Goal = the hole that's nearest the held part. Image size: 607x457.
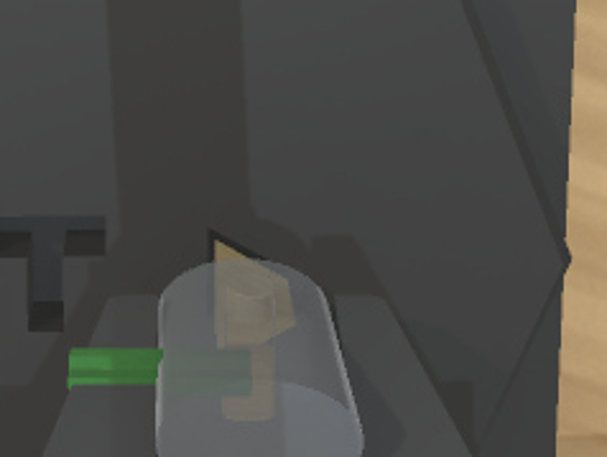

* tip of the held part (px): (239, 278)
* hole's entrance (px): (234, 271)
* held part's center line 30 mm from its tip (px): (259, 440)
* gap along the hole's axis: 9 mm
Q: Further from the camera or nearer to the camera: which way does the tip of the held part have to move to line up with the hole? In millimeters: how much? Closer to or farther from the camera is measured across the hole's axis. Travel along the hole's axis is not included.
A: further, 4 mm
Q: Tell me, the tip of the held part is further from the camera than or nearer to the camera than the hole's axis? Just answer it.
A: nearer
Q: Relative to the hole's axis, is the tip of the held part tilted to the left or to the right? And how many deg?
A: right, 1 degree
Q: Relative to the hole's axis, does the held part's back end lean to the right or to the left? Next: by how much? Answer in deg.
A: left, 1 degree
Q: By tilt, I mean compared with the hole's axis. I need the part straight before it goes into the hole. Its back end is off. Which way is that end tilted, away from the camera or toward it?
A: Toward the camera.
